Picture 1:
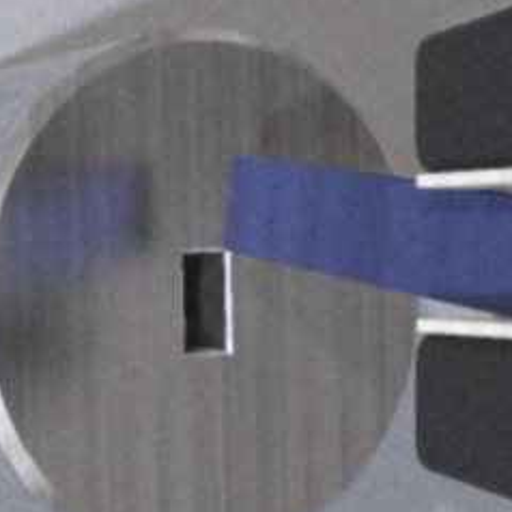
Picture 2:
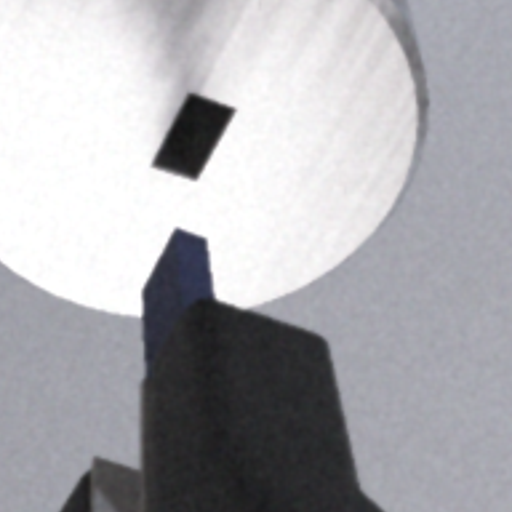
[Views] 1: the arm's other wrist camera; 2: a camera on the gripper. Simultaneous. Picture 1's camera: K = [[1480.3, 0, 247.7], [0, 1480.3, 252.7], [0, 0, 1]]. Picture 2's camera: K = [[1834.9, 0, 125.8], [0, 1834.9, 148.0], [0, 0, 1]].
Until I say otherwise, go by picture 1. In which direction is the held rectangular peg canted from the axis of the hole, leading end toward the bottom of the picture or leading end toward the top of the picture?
up
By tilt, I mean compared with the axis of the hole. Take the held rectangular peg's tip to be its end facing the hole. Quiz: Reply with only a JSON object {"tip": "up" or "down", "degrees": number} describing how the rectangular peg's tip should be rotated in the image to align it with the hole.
{"tip": "down", "degrees": 7.7}
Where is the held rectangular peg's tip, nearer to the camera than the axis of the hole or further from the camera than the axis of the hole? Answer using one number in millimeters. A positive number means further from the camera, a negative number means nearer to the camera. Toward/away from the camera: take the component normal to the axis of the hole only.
-1.8
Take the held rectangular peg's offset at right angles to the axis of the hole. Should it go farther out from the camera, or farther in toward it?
Farther out from the camera, 1.8 mm.
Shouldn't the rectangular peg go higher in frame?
No
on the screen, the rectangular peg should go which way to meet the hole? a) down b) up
a
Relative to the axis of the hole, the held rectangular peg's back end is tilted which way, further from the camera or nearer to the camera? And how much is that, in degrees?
1.5° further
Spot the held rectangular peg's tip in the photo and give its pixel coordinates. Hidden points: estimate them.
(242, 203)
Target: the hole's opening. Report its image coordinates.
(206, 302)
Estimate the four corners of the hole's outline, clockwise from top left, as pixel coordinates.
(183, 252), (226, 251), (229, 350), (186, 354)
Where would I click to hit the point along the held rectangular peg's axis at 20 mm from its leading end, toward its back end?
(399, 232)
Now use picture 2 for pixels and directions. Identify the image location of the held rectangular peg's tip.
(173, 264)
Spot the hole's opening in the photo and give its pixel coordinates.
(193, 138)
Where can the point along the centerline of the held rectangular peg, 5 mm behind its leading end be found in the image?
(176, 292)
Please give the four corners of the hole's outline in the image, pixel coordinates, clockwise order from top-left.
(190, 94), (234, 110), (195, 180), (152, 165)
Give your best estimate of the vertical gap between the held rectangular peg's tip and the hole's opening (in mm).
8.5
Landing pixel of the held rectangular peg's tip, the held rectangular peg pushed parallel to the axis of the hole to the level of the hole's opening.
(172, 208)
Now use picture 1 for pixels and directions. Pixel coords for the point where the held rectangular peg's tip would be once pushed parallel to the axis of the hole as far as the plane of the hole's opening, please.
(189, 206)
